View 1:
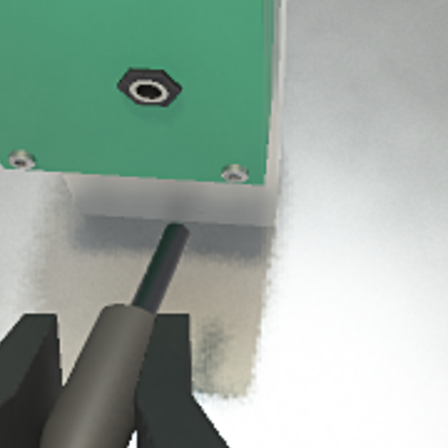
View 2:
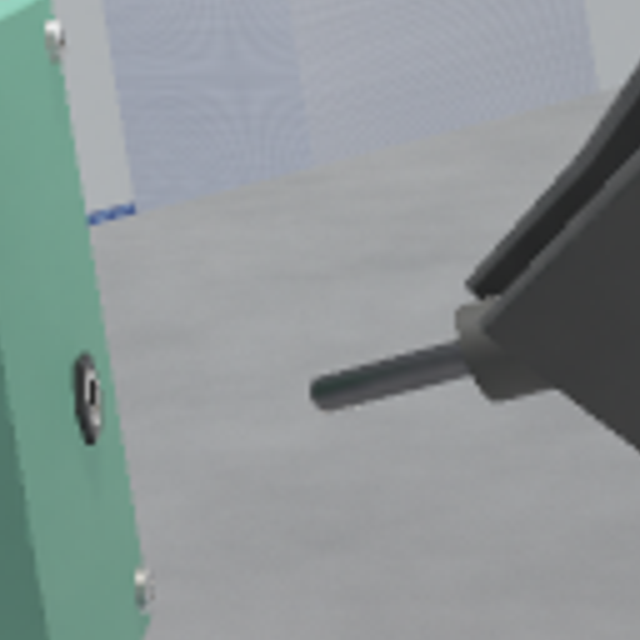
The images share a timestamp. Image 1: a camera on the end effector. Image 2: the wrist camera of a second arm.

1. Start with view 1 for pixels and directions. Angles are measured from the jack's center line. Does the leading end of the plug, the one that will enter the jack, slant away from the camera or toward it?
away
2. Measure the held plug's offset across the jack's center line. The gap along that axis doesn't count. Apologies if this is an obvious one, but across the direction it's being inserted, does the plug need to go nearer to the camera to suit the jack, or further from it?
nearer
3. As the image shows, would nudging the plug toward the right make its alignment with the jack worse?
Yes
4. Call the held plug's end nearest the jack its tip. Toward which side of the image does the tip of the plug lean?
Right
